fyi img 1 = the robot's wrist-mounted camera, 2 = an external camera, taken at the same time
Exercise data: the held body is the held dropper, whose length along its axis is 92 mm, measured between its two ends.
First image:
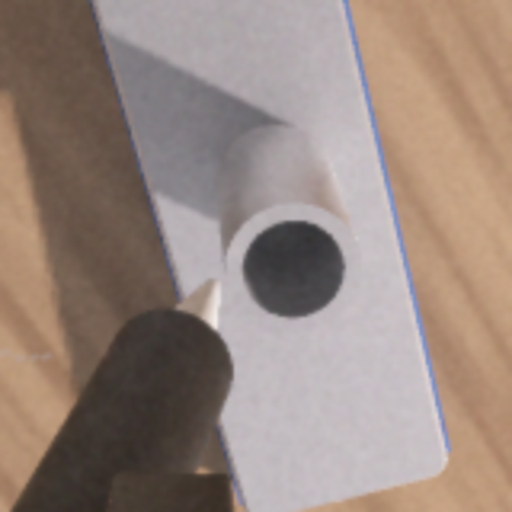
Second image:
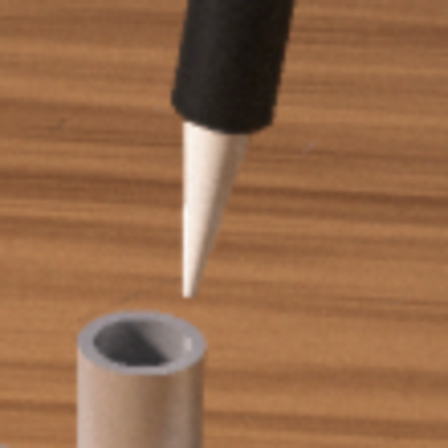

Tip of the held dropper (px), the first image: (212, 285)
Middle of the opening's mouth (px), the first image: (293, 269)
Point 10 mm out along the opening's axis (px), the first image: (301, 305)
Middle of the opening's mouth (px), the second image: (141, 342)
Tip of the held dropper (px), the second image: (188, 294)
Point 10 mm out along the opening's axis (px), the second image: (143, 263)
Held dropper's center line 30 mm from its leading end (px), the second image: (234, 38)
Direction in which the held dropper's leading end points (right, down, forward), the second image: [-0.22, 0.87, 0.44]
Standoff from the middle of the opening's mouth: 2.5 mm
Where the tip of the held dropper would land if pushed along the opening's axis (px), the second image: (188, 314)
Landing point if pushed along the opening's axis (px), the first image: (211, 276)
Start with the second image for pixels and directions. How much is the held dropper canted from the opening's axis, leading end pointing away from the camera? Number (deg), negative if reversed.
-9
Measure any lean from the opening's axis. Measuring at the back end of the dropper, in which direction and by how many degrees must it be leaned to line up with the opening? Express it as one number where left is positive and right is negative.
+8°
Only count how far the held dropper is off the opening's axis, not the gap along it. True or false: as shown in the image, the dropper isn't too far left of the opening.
True
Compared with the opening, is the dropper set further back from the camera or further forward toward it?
Further back
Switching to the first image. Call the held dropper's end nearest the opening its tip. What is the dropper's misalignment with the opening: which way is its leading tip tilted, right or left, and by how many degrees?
Right, 12 degrees
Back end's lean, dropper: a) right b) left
b
